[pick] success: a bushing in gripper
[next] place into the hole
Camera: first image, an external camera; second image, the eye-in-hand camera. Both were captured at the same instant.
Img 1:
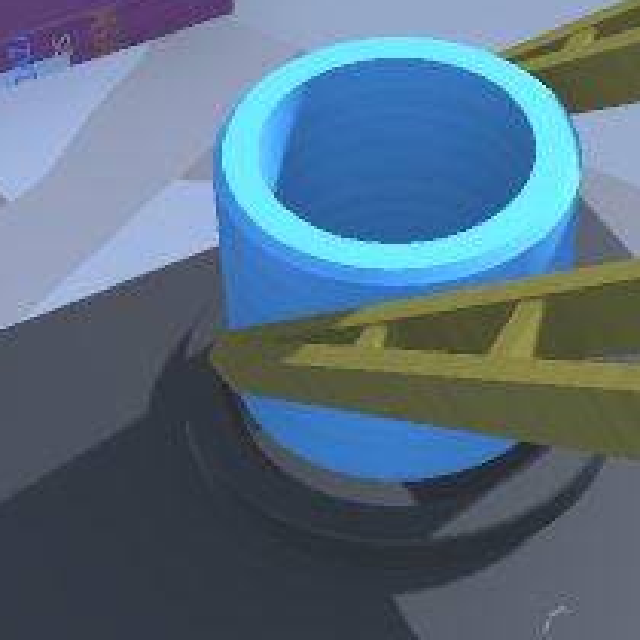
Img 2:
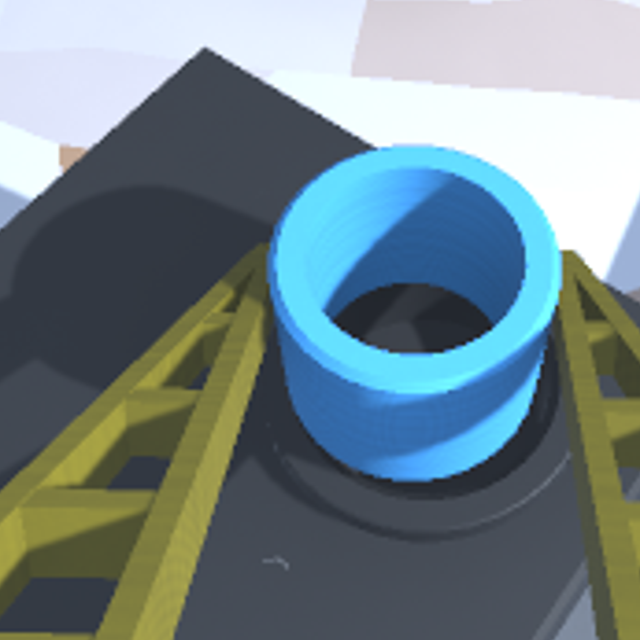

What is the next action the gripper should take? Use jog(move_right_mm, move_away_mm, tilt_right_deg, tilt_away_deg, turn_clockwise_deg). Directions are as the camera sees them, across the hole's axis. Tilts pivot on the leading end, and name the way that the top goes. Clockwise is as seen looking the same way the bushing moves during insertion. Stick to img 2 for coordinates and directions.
jog(2.2, 1.0, -1, 0, 0)
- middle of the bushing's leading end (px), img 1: (398, 351)
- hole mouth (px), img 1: (400, 364)
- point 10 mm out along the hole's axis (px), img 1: (399, 305)
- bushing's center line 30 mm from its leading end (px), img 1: (396, 149)
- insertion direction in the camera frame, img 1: [0.04, 0.65, 0.76]
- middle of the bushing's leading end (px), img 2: (411, 362)
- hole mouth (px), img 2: (426, 371)
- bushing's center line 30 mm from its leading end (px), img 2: (415, 258)
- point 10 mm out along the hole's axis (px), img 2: (426, 341)
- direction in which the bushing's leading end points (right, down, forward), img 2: [-0.05, 0.51, 0.86]
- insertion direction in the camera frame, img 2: [-0.03, 0.51, 0.86]
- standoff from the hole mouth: 5 mm
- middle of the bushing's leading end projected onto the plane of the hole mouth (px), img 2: (412, 377)
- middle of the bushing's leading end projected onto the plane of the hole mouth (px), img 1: (399, 380)

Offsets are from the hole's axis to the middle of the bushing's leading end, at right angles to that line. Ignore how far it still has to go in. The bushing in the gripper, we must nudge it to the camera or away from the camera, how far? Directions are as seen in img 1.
Away from the camera, 2 mm.
